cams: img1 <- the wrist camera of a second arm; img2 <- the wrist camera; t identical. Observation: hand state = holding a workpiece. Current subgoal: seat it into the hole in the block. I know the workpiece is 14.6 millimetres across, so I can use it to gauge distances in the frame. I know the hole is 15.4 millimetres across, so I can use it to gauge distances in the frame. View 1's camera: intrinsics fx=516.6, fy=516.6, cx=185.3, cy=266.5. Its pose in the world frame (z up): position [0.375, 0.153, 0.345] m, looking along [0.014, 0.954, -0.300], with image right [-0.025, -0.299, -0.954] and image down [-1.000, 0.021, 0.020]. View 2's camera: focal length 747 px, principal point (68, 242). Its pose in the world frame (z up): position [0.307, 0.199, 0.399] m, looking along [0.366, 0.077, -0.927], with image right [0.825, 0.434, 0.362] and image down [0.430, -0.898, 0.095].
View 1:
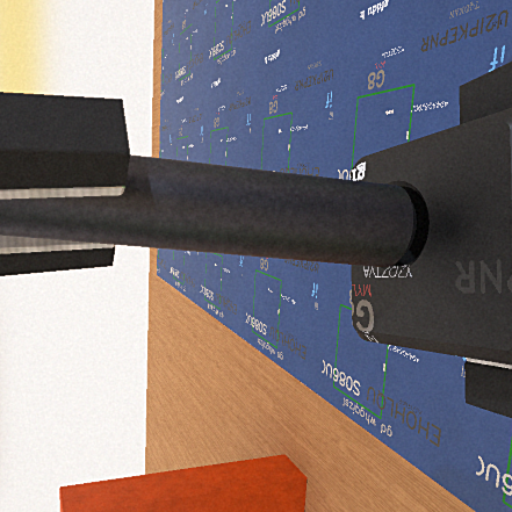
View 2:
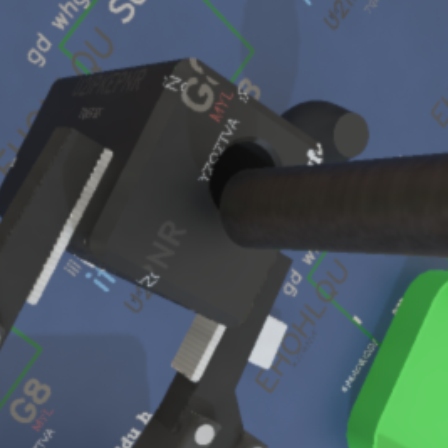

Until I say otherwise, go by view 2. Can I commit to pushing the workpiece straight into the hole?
Not yet. Swing the workpiece's rear end 8° toward the bottom of the picture and 8° to the near side, pivoting on its tip. Shift the workpiece 5.2 mm toward the top of the picture and 2.7 mm to the far side. Then push it straight in.
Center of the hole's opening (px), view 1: (393, 226)
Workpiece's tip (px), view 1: (397, 227)
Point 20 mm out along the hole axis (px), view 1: (304, 223)
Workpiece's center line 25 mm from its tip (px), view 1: (263, 214)
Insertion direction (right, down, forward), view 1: [0.94, 0.00, 0.35]
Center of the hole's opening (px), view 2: (246, 181)
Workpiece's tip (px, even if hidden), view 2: (243, 209)
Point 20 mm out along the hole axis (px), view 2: (315, 190)
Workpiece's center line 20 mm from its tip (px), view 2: (328, 207)
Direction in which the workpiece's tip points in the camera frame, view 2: [-0.49, -0.03, 0.87]
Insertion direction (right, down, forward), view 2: [-0.35, -0.15, 0.92]
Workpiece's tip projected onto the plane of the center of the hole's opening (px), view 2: (230, 206)
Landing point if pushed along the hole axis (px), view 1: (417, 228)
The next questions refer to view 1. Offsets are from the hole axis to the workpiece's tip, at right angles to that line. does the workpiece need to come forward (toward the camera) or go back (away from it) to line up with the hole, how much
back, 5.8 mm
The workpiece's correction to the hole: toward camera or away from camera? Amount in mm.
Away from camera, 5.8 mm.
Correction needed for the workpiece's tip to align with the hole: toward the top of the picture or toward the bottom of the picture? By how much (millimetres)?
0.2 mm up
